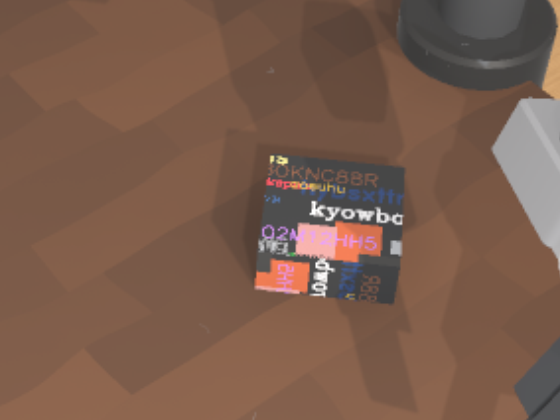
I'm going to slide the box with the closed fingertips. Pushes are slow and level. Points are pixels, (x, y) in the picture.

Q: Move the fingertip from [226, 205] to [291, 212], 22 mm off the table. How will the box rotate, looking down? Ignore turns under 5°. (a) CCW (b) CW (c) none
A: c
